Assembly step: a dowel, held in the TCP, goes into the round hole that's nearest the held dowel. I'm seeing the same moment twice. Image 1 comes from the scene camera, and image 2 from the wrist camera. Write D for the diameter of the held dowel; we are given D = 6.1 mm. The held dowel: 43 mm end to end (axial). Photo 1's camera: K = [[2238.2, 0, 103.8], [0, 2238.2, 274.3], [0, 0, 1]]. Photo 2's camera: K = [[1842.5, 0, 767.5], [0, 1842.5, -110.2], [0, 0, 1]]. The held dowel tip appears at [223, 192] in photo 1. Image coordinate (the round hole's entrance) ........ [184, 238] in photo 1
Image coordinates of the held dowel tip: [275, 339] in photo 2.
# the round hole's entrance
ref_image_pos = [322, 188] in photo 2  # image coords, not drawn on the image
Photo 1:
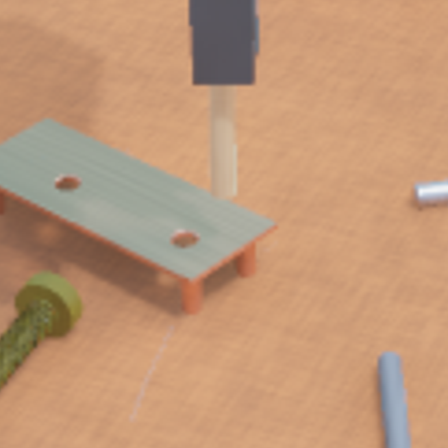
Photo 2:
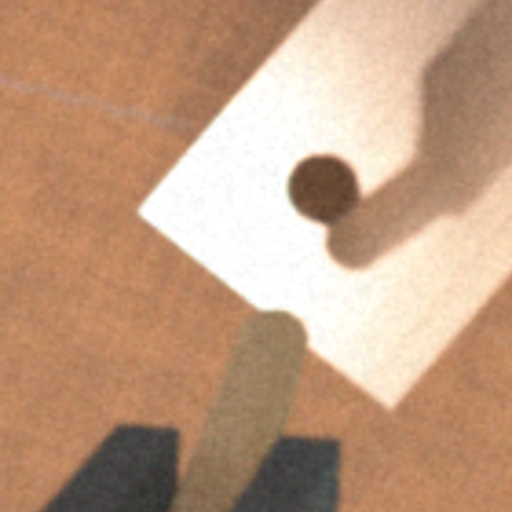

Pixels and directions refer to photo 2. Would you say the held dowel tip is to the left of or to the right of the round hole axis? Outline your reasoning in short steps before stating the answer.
Tip at [275, 339], round hole at [322, 188]
Gap along the axis ≈ 13.9 mm
Pushed straight in, it lands at [306, 287]
Its miss has a component of 19.4 px to the left
Scale that way ≈ 10.54 px/mm
Offset = 19.4 / 10.54 = 1.8 mm
=> Left

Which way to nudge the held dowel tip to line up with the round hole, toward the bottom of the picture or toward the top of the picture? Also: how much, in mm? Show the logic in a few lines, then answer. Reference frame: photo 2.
Tip at [275, 339], round hole at [322, 188]
Gap along the axis ≈ 13.9 mm
Pushed straight in, it lands at [306, 287]
Its miss has a component of 98.6 px toward the bottom of the picture
Scale that way ≈ 10.13 px/mm
Offset = 98.6 / 10.13 = 9.7 mm
=> Up, 9.7 mm

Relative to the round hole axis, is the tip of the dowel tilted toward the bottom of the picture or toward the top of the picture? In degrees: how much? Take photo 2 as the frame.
Up, 1°

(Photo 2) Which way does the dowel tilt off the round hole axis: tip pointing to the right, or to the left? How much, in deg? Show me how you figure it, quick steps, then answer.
Tip at [275, 339]
30 mm back along its center line: [223, 491]
If it were straight, that would be at [185, 487]
The difference has a component of 37.1 px to the right
At about 13.95 px/mm, that's 37.1 / 13.95 = 2.7 mm
Its rear end leans asin(2.7 / 30) = 5° that way, so its tip points to the left
=> Left, 5°
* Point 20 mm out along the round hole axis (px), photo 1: [180, 167]
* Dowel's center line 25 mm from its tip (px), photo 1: [221, 96]
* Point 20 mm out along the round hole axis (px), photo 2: [277, 253]
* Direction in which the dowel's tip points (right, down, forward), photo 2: [-0.14, -0.13, 0.98]
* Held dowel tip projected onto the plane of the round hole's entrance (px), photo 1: [225, 242]
